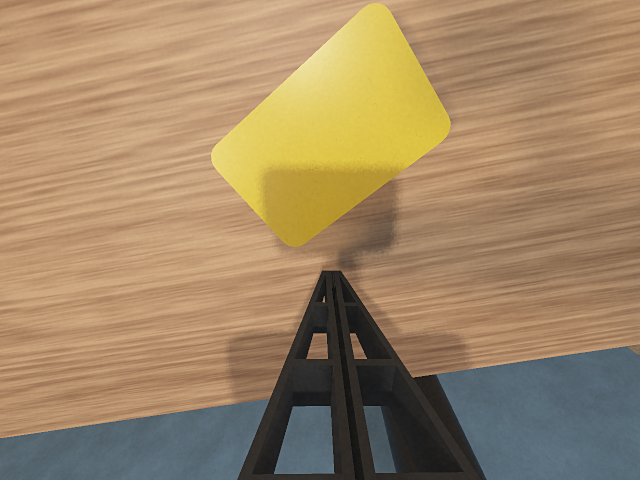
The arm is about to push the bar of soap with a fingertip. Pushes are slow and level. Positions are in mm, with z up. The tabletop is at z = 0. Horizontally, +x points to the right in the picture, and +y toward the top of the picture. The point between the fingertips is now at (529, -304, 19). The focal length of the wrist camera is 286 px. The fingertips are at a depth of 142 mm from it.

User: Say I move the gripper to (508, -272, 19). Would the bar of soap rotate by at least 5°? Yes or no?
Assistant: Yes

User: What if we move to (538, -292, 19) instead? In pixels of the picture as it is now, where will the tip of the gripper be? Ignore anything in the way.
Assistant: (349, 257)

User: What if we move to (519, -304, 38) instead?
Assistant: (310, 303)
